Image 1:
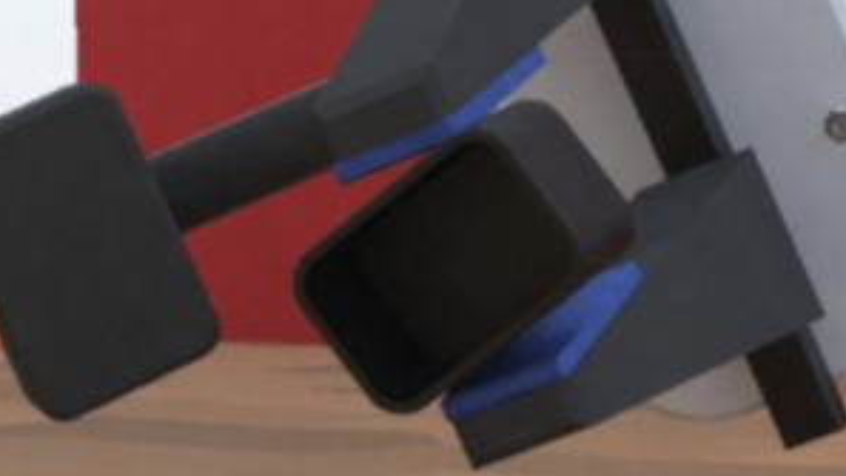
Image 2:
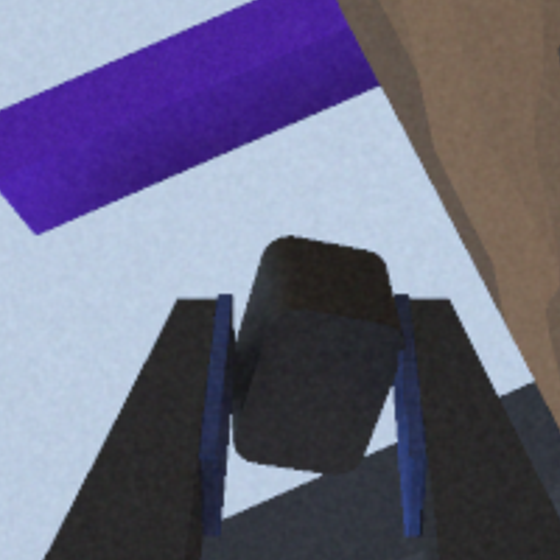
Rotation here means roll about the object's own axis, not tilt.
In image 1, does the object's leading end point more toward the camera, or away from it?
Toward
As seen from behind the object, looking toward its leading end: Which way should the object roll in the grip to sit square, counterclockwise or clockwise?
Counterclockwise
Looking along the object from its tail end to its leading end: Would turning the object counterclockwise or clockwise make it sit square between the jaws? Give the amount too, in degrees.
Counterclockwise, 15.8°
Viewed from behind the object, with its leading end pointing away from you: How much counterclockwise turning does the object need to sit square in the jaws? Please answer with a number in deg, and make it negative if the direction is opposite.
15.8
